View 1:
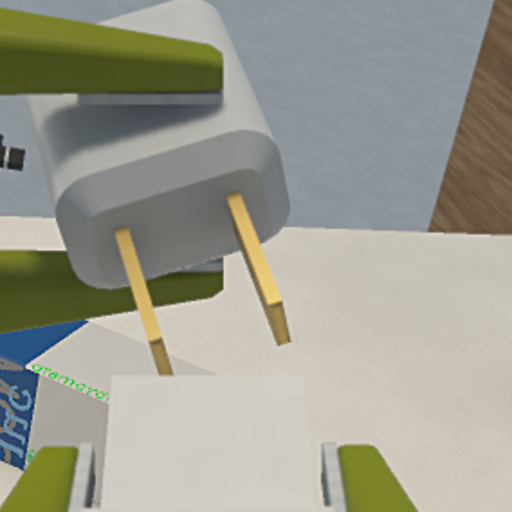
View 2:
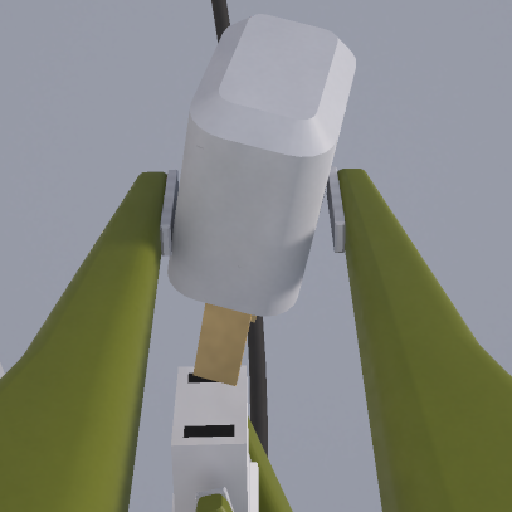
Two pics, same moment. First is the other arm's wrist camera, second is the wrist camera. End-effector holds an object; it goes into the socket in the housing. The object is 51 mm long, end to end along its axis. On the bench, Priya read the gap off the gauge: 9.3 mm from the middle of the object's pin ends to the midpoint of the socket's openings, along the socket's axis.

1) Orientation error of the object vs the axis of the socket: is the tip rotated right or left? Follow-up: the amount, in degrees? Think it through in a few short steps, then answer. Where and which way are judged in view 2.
Tip at (225, 346)
50 mm back along its center line: (280, 68)
If it were straight, that would be at (214, 20)
The difference has a component of 60.7 px right
At about 8.15 px/mm, that's 60.7 / 8.15 = 7.4 mm
Its back end leans asin(7.4 / 50) = 9° that way, so its tip points left
Answer: 9° left

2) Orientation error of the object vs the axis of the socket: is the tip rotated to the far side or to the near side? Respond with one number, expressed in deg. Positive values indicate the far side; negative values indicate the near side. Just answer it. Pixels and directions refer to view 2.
14

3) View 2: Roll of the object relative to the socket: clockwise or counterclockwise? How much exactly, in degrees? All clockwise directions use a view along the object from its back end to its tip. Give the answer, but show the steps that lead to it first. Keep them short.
Across its tip, its midline runs from (204, 340) to (246, 351)
Matched to the socket, that would run from (204, 344) to (246, 348)
So it's rolled about 12° clockwise
Answer: 12° clockwise

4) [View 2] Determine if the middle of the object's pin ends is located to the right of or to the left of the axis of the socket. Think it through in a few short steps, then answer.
Tip at (225, 346), socket at (210, 403)
Gap along the axis ≈ 9.3 mm
Pushed straight in, it lands at (227, 397)
Its miss has a component of 17.0 px right
Scale that way ≈ 6.69 px/mm
Offset = 17.0 / 6.69 = 2.5 mm
Answer: right

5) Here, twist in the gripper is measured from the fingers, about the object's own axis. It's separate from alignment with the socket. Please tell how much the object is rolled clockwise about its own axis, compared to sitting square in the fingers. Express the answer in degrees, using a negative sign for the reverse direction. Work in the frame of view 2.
13

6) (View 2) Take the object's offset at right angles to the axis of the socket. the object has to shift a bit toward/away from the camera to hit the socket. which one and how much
toward, 1.2 mm

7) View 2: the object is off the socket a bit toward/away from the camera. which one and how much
away, 1.2 mm

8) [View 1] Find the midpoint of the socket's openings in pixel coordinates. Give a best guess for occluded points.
(208, 419)

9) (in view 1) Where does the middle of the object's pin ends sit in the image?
(221, 344)

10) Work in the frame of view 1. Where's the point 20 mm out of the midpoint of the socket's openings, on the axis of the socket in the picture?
(208, 306)

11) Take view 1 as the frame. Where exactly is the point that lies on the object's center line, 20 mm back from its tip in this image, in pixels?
(178, 220)

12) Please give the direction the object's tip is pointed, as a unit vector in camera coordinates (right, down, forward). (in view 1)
[0.25, 0.71, -0.66]

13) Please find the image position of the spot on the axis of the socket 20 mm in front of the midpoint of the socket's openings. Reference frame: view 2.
(205, 289)

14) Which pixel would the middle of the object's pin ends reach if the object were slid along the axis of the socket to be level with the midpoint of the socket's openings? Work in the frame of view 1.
(222, 399)

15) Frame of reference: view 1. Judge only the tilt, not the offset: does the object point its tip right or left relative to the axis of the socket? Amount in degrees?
14° right

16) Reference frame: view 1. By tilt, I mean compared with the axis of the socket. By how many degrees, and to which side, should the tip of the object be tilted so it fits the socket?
14° to the left

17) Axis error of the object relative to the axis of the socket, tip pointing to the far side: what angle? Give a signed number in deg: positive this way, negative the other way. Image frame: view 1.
9
